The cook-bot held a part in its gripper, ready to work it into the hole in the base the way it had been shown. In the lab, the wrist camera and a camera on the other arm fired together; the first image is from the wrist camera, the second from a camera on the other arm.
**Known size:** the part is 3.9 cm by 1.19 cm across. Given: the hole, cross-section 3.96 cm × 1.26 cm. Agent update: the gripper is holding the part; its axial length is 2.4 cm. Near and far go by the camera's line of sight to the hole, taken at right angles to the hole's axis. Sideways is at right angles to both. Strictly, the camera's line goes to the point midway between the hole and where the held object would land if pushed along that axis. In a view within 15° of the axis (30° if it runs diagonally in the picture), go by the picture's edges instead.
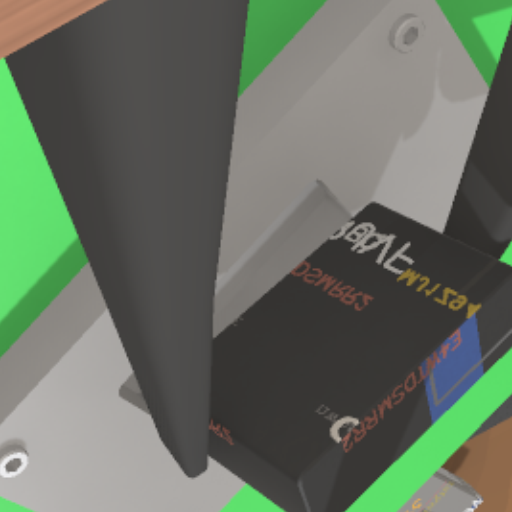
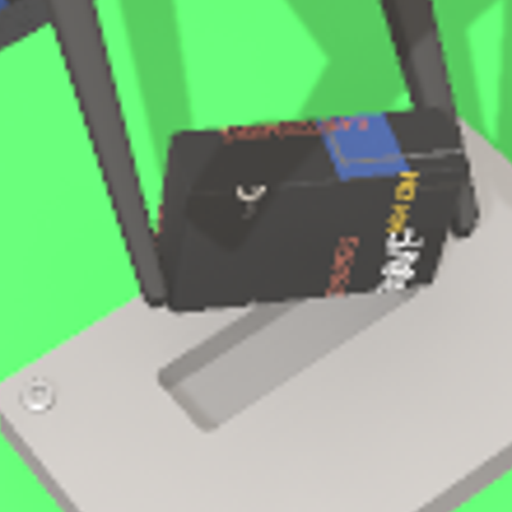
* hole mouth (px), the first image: (237, 304)
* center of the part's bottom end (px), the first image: (281, 318)
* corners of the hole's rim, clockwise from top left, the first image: (316, 175), (356, 218), (164, 423), (113, 393)
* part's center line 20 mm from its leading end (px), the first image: (396, 385)
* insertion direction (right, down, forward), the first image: [-0.53, -0.58, 0.62]
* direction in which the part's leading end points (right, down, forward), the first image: [-0.66, -0.42, 0.62]
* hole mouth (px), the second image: (289, 331)
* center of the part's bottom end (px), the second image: (292, 268)
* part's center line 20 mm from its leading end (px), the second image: (315, 169)
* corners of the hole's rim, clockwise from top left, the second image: (151, 374), (367, 234), (423, 290), (205, 436)
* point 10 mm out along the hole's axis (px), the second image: (289, 292)
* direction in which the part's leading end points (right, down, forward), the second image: [-0.08, 0.72, 0.69]
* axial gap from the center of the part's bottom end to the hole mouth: 10 mm
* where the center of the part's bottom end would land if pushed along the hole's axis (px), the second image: (292, 306)
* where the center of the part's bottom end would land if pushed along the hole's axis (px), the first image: (241, 278)
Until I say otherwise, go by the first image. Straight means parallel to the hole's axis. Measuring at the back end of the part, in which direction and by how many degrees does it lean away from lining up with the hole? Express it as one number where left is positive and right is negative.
-11°
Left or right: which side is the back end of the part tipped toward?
Right
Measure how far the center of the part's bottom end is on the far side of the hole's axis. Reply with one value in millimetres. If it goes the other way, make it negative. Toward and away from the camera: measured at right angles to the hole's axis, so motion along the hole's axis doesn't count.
-3
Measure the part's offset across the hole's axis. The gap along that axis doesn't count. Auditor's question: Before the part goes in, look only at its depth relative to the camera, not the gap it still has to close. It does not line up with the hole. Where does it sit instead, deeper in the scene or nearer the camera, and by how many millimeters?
Nearer the camera, 3 mm
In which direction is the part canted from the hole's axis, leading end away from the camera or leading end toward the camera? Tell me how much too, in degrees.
away, 1°
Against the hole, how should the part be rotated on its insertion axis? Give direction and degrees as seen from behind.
Anticlockwise 23°
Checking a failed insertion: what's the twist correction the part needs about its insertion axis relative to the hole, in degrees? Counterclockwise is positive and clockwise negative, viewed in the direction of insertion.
23°
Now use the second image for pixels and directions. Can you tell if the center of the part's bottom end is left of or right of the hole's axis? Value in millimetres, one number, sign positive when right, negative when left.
0
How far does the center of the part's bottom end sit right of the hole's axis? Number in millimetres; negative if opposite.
0
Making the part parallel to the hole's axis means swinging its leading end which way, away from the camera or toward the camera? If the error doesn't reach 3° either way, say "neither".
away
